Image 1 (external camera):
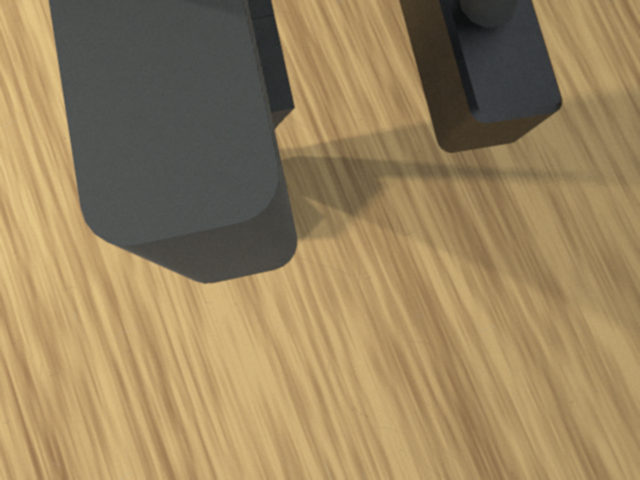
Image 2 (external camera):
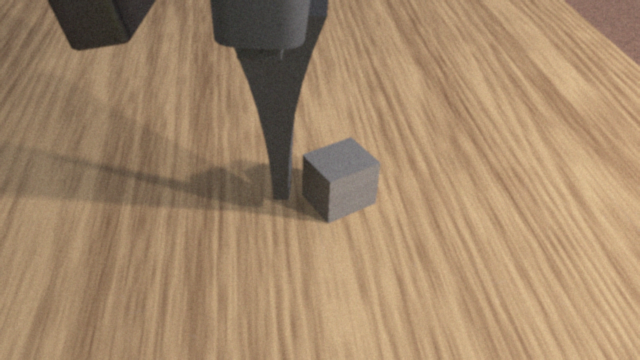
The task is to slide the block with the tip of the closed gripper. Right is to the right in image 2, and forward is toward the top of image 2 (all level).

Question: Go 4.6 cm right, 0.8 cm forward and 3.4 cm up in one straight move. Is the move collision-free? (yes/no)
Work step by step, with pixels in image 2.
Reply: Path of the gripper's tip: [282, 193] to [381, 129]
Height above the table: 1.1 cm to 4.5 cm
After 0.9 cm, a finger hits the block at [305, 157].
Answer: no
